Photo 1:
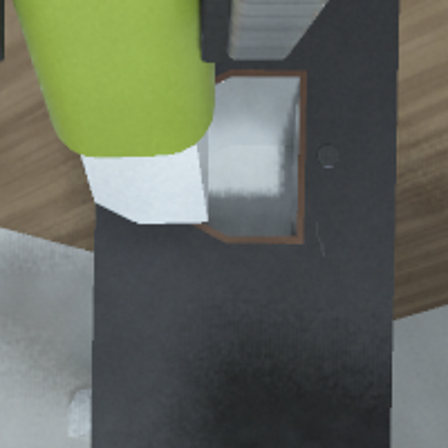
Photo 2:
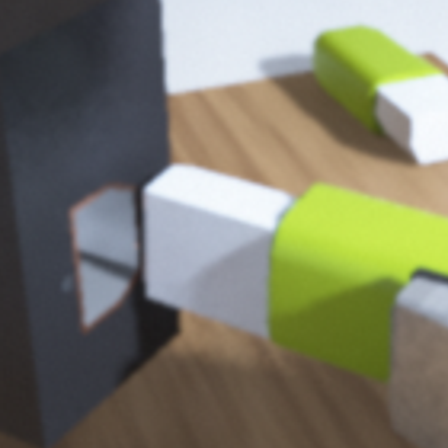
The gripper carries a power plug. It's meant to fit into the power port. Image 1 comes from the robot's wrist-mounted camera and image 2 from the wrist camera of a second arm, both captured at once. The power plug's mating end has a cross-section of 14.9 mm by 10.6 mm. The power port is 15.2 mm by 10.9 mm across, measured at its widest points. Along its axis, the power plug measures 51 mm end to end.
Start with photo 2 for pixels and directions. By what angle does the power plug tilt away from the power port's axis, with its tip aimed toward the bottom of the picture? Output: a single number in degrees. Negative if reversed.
-1
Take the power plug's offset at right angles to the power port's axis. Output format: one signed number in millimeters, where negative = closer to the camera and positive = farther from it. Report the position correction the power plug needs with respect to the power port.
-6.7
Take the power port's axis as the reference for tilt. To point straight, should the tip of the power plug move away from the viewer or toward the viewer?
away
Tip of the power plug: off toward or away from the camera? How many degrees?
Toward, 4°
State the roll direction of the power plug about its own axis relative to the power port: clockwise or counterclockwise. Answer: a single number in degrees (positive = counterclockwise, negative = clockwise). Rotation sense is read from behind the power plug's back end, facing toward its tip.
1
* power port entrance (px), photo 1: [240, 156]
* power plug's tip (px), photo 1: [151, 147]
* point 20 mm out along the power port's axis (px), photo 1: [242, 65]
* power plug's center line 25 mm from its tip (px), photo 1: [122, 5]
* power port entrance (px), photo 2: [108, 250]
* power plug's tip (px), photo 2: [167, 223]
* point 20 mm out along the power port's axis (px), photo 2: [255, 295]
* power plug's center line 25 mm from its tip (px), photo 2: [360, 283]
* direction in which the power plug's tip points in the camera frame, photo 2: [-0.84, -0.26, 0.48]
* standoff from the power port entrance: 2.8 mm
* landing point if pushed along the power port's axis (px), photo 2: [149, 218]
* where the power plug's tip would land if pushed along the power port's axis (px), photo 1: [153, 158]
